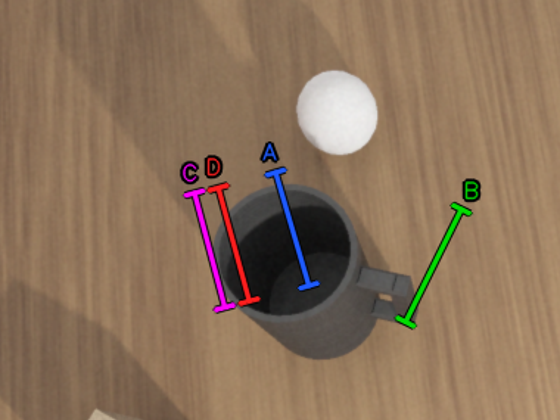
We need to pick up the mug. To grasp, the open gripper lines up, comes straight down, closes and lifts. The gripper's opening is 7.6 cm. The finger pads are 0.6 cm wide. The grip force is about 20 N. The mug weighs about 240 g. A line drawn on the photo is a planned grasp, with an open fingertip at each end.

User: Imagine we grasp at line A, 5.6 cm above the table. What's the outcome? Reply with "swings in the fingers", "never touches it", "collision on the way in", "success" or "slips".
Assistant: success
